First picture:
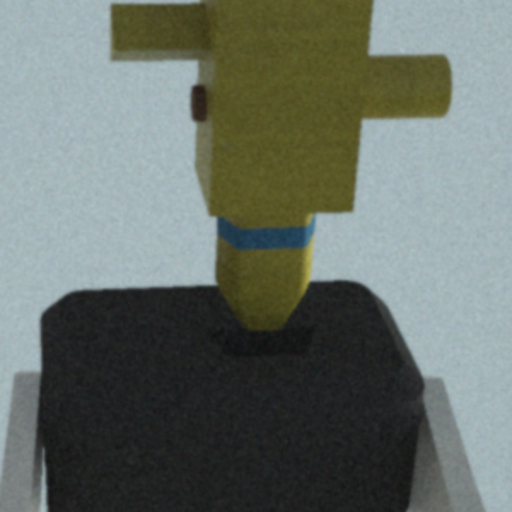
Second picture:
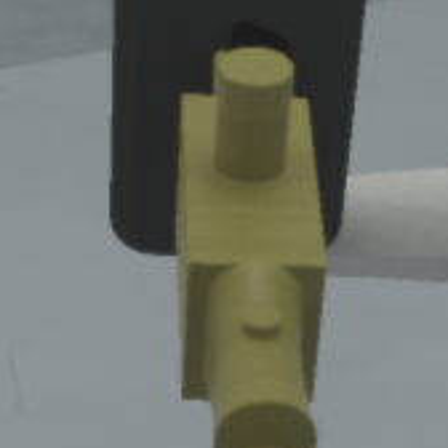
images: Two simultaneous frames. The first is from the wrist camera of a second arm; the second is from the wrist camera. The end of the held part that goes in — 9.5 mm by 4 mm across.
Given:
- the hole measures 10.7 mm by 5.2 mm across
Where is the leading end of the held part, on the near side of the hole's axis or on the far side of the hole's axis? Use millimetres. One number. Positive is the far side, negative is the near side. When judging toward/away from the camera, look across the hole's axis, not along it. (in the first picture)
2
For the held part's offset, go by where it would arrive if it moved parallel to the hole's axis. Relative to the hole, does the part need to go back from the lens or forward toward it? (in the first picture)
Forward toward the lens, 2 mm.
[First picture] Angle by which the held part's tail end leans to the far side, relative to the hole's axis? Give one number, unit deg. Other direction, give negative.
-1
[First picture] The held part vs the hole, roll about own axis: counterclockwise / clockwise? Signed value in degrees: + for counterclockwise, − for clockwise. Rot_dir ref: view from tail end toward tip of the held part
0
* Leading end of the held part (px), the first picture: [263, 325]
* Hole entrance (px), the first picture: [264, 338]
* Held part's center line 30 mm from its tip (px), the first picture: [281, 31]
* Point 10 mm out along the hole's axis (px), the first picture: [269, 247]
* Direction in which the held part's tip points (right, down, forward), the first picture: [-0.03, 0.87, 0.49]
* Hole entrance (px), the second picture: [258, 77]
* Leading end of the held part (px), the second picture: [233, 74]
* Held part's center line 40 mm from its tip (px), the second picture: [253, 346]
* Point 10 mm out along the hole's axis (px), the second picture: [263, 137]
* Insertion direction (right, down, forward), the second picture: [-0.03, -0.67, 0.74]
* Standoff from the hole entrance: 0 mm
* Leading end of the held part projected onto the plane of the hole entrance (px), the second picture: [233, 73]
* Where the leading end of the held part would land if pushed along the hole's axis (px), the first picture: [263, 326]
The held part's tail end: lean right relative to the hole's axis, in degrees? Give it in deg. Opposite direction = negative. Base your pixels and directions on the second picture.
1
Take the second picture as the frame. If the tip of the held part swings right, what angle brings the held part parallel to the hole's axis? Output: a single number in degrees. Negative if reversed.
1
